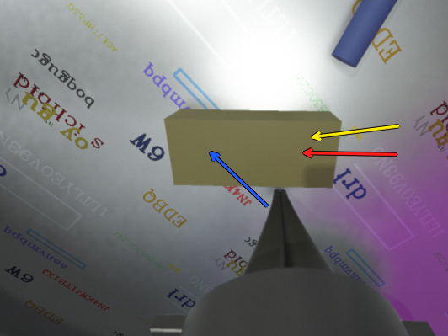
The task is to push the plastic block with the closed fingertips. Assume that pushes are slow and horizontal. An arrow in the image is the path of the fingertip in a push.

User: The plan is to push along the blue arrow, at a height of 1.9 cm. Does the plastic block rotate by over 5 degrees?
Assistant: Yes
